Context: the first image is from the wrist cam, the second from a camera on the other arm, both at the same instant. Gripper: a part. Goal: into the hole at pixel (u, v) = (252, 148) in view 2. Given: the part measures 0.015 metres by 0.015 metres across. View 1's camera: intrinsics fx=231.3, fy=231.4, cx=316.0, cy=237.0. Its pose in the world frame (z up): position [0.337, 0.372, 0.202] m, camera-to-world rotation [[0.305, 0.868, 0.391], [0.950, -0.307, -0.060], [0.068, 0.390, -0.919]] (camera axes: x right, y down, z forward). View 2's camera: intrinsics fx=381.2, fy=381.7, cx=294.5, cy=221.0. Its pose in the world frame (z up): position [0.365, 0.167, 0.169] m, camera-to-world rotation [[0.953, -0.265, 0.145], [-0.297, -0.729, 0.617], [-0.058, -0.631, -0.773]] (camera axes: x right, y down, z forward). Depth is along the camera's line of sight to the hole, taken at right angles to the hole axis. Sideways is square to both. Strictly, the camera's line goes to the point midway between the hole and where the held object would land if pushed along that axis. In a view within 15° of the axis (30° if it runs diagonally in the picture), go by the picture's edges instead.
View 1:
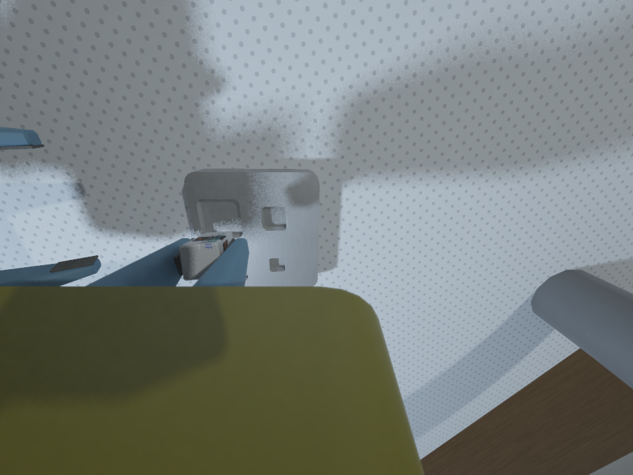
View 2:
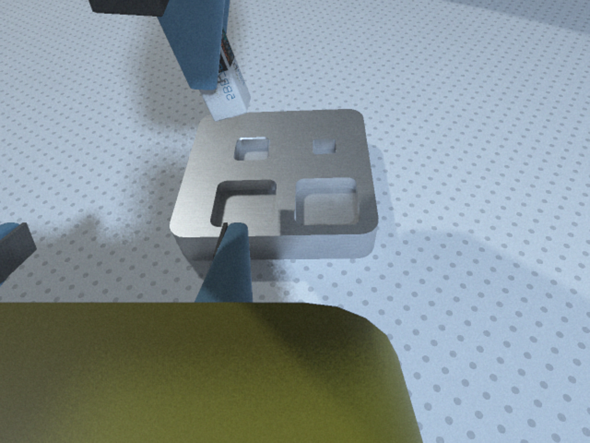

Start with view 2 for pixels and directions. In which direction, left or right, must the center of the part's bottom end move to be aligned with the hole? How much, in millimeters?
5.2 mm right
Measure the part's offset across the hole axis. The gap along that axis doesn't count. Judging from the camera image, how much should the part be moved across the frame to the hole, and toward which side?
5.2 mm toward the right
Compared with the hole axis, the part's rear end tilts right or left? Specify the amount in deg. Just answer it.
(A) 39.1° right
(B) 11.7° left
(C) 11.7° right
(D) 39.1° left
B
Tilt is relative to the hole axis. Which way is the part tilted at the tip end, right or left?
Right
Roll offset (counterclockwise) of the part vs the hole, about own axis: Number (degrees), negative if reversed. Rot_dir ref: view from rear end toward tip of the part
1.0
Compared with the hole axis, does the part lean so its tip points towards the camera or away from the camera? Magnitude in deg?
11.2° towards
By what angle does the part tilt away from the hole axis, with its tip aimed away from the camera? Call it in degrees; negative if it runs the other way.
-11.2
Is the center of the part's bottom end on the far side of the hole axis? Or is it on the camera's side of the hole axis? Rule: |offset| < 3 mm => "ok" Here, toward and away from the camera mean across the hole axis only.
Camera's side
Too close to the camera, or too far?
Too close.
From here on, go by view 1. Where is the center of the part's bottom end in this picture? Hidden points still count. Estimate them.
[219, 244]
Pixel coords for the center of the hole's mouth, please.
[274, 218]
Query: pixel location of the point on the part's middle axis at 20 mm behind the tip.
[212, 251]
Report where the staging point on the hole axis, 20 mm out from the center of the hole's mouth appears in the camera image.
[271, 228]
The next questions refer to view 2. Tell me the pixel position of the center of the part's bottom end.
[233, 110]
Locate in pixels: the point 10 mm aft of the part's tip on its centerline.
[223, 88]
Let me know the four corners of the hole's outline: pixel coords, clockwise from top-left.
[238, 138], [269, 137], [267, 158], [234, 159]
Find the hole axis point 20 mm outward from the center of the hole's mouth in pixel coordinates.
[246, 118]
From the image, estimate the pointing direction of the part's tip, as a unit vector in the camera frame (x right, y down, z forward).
[0.29, 0.71, 0.64]
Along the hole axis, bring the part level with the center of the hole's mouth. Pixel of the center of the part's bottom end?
[249, 183]
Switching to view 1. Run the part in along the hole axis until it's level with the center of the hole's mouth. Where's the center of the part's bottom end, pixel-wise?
[238, 220]
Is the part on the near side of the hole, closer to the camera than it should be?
No
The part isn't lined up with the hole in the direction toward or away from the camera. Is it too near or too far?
Too far
